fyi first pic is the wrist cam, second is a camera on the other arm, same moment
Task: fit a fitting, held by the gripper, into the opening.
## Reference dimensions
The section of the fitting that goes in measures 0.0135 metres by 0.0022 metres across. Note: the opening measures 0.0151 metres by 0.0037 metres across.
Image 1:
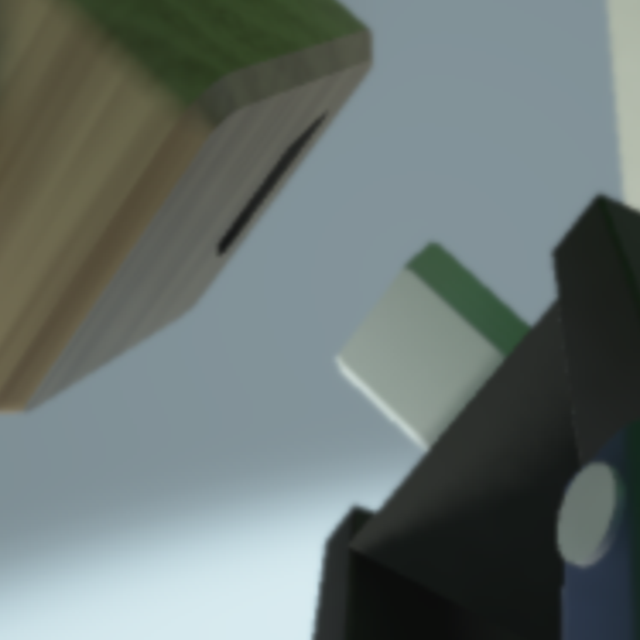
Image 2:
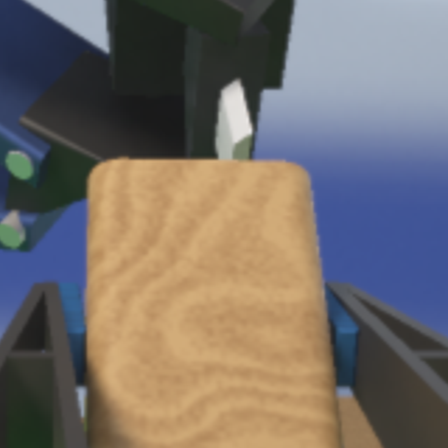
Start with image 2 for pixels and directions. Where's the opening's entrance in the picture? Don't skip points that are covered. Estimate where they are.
[245, 245]
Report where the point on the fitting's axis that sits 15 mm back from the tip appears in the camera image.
[220, 92]
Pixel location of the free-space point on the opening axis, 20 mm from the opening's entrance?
[235, 127]
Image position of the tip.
[238, 170]
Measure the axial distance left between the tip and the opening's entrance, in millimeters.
12
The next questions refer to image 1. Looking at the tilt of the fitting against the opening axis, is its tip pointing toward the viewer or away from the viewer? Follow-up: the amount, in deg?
6° away
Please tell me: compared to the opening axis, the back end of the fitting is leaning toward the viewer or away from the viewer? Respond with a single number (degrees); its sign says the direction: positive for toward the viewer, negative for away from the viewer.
6
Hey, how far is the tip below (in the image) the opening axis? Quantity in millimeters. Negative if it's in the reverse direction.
1
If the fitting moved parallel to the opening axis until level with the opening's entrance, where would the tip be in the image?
[258, 197]
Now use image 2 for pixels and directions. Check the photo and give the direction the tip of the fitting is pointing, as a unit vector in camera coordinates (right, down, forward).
[0.04, 0.73, -0.68]
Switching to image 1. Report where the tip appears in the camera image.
[376, 307]
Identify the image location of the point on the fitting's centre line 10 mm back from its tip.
[478, 402]
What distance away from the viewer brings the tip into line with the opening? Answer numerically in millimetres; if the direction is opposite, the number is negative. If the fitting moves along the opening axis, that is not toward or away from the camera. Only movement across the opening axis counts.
0
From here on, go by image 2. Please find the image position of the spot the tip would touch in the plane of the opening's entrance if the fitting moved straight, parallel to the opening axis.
[244, 242]
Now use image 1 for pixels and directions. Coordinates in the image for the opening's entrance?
[264, 190]
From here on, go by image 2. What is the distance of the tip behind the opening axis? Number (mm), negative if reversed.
-1
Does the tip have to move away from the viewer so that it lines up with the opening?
yes
